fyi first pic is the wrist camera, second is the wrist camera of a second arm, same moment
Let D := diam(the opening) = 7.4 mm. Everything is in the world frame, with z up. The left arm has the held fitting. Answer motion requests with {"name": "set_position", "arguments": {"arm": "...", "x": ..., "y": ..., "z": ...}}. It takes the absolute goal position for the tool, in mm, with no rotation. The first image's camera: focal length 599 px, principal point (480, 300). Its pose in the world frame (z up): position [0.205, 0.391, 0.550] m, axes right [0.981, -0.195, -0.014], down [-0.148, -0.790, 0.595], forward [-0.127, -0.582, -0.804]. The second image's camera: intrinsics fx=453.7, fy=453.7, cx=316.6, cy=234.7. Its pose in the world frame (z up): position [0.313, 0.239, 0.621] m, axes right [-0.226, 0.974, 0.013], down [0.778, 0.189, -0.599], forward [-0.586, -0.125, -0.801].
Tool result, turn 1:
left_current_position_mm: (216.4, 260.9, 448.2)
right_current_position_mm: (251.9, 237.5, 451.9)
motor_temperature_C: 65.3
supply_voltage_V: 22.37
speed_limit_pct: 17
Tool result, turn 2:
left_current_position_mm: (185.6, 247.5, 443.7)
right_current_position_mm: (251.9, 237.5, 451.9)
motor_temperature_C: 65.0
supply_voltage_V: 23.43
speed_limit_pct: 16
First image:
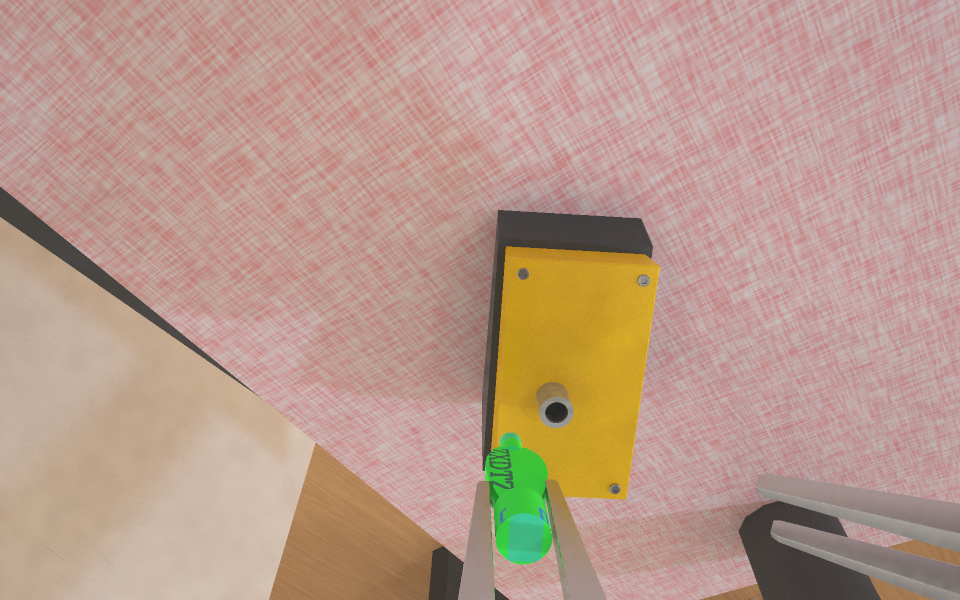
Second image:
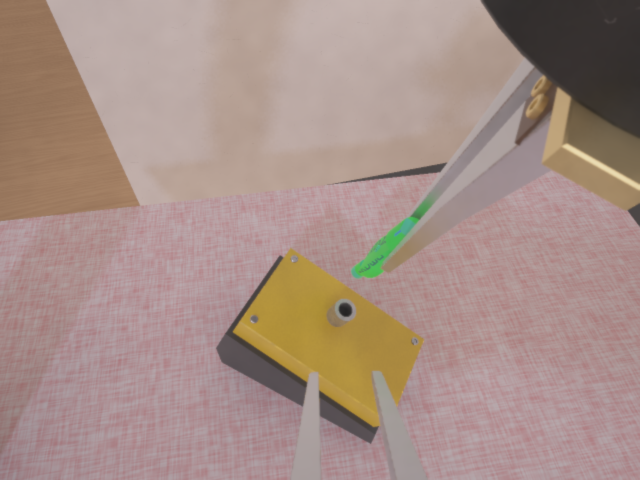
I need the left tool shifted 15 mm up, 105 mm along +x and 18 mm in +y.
{"name": "set_position", "arguments": {"arm": "left", "x": 290.6, "y": 265.5, "z": 458.7}}
